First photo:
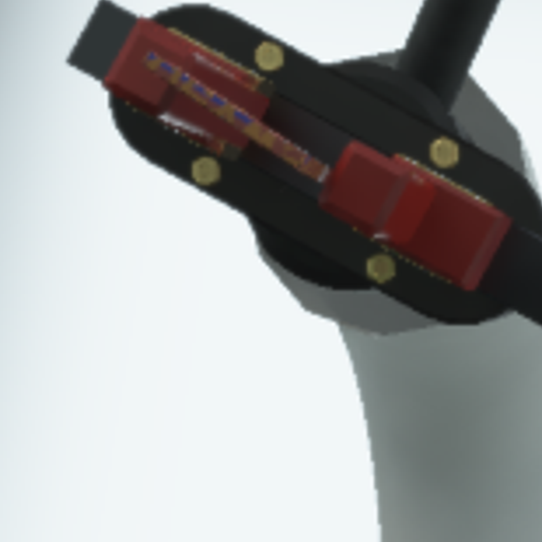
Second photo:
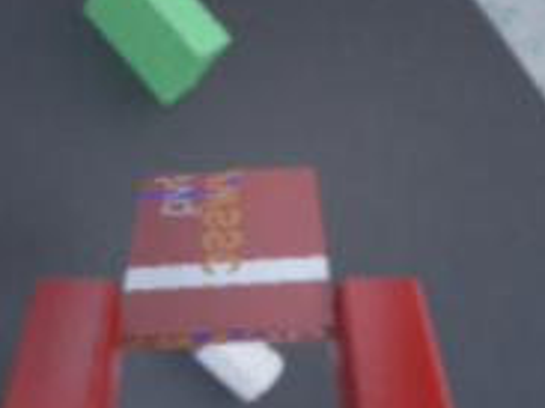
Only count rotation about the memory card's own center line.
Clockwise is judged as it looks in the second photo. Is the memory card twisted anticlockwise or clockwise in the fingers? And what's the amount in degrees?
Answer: 4.9° anticlockwise

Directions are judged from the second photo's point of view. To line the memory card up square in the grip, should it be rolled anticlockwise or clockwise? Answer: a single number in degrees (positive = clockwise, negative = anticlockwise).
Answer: +4.9

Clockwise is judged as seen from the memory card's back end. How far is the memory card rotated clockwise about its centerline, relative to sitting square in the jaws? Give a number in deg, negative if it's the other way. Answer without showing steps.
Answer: -4.9

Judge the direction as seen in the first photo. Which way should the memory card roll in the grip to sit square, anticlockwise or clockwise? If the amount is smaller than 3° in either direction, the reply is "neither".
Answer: anticlockwise
